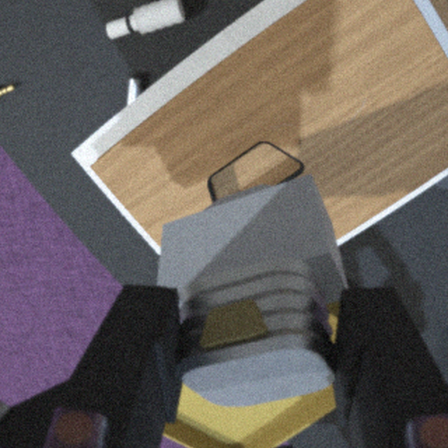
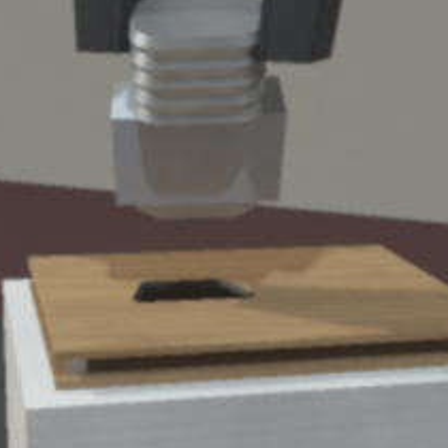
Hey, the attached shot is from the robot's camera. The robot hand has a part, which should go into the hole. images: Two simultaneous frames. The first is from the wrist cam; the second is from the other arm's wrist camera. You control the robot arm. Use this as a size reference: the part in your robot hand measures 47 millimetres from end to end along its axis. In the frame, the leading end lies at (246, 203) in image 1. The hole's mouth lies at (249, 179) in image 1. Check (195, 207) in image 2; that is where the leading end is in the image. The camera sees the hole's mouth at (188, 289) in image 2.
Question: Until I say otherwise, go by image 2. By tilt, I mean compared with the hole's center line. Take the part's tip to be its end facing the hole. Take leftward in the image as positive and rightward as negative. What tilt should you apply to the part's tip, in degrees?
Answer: 2.2°
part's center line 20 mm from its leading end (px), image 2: (196, 132)
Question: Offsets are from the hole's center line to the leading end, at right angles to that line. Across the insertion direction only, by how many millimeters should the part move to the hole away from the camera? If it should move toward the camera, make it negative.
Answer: -2 mm
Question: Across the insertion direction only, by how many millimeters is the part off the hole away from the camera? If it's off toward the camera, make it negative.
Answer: +2 mm
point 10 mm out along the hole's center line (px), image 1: (248, 192)
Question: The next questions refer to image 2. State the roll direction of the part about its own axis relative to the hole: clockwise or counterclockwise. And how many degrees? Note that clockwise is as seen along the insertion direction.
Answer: 13.3 degrees clockwise
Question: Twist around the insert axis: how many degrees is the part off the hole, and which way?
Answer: 13.3°, clockwise
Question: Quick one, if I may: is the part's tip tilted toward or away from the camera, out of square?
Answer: Away
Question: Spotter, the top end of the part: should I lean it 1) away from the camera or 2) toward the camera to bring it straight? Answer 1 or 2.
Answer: 1
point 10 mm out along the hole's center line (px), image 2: (191, 251)
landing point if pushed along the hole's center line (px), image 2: (190, 287)
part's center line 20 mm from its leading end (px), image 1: (251, 268)
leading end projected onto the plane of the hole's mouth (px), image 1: (248, 173)
